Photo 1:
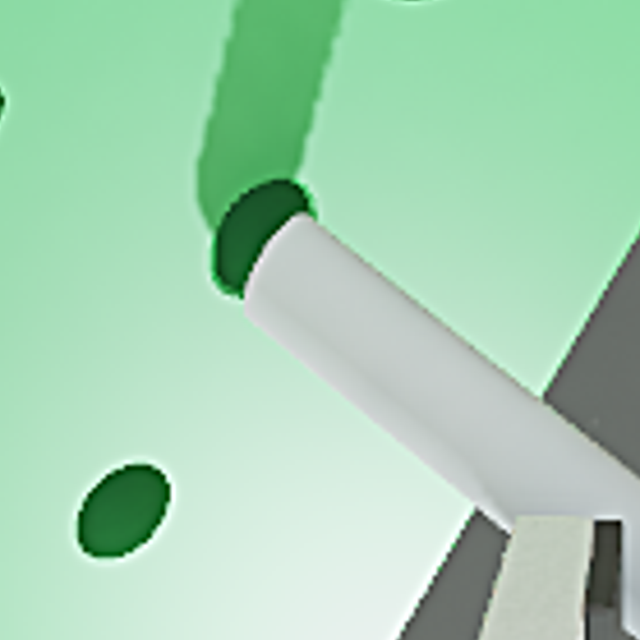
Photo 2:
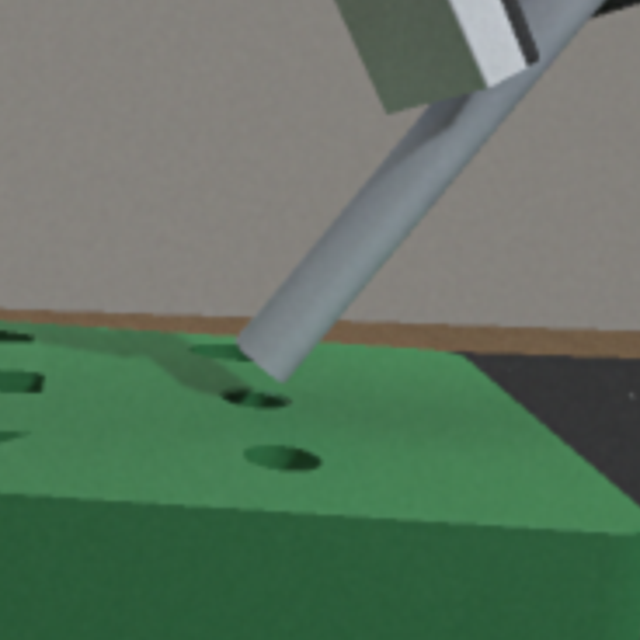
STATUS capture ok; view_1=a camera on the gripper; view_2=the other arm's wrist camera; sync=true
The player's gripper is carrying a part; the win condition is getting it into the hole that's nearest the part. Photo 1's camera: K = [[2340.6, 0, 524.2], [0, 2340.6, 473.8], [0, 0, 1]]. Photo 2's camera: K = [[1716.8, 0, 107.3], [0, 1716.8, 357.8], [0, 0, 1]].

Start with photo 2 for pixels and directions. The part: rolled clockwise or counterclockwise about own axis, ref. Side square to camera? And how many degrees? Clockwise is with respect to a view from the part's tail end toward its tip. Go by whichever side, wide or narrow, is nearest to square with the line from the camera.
Counterclockwise, 20 degrees

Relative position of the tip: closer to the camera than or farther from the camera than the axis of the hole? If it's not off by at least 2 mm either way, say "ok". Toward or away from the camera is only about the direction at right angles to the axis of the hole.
ok

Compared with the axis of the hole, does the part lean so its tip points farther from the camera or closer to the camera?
Closer

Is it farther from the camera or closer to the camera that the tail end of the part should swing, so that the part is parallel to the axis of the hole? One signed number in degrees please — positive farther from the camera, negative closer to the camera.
-5

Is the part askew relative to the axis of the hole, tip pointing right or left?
Left

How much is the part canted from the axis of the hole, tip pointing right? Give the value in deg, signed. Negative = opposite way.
-35

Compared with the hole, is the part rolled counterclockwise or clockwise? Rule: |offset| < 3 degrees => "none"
Counterclockwise
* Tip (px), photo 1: (277, 266)
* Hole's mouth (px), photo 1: (263, 238)
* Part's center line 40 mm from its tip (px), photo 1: (608, 534)
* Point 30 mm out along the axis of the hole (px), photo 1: (353, 431)
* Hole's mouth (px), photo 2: (255, 397)
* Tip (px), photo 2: (259, 361)
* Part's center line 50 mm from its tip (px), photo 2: (512, 57)
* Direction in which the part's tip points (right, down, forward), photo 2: [-0.63, 0.77, 0.13]
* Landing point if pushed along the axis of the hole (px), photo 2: (256, 397)
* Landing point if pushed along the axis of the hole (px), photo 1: (264, 238)

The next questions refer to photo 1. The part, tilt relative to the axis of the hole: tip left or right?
Left
